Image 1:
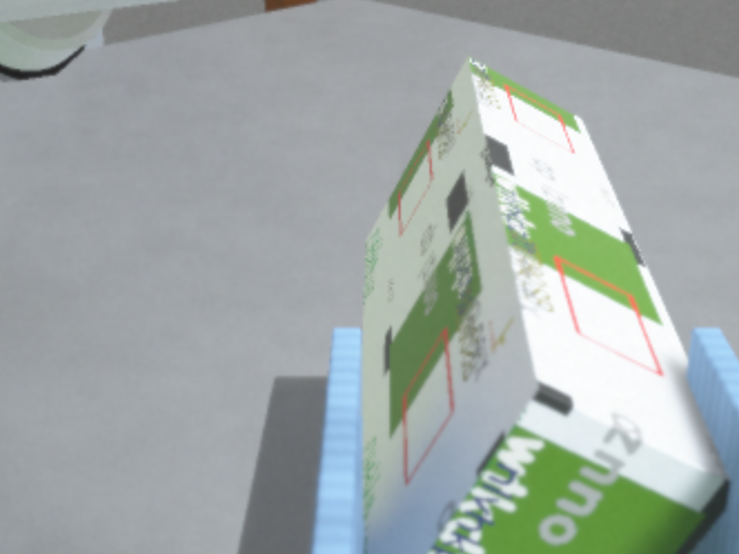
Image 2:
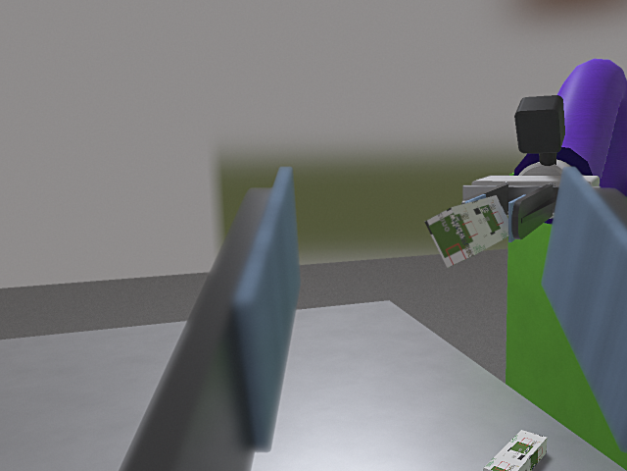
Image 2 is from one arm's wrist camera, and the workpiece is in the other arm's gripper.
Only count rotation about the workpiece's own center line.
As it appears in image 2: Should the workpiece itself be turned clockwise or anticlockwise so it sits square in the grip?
clockwise
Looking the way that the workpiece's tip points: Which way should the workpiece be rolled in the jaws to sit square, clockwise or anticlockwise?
anticlockwise
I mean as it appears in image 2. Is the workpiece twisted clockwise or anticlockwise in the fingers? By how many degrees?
28° anticlockwise
